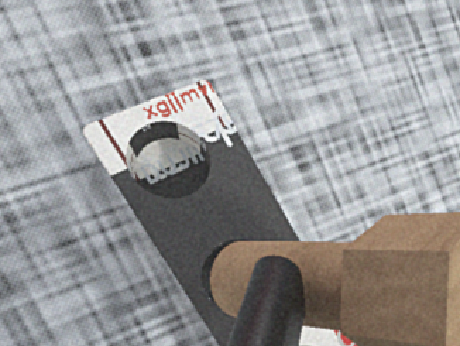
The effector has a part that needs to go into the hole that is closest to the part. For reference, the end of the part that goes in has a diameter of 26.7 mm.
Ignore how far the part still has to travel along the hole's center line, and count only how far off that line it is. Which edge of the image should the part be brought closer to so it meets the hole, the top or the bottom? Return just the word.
top
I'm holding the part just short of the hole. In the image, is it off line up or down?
down
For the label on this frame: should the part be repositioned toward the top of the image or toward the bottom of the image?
Top
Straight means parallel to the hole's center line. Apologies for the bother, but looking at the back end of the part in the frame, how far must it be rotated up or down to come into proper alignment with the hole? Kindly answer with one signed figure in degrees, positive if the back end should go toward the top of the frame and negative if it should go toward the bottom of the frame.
+2.9°
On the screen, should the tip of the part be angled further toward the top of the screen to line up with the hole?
No
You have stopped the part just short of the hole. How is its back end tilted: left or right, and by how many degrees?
Right, 34.9°
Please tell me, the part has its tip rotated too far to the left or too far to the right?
Too far to the left.
